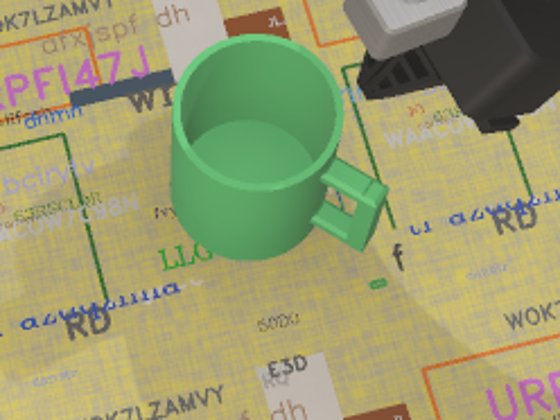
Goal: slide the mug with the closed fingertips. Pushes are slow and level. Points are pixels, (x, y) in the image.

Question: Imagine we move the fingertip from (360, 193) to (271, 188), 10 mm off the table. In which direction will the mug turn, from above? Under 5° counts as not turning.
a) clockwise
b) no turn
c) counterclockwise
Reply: b
